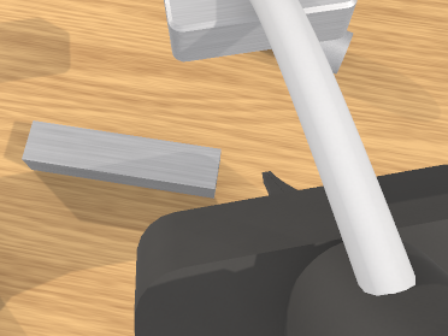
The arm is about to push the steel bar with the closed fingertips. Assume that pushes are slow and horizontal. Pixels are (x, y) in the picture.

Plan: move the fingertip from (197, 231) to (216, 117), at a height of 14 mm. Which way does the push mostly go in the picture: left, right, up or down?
up

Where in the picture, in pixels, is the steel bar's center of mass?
(124, 159)

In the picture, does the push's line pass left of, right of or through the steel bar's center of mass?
Right of it

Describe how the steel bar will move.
It slides, and turns counterclockwise by about 35° (seen from above).
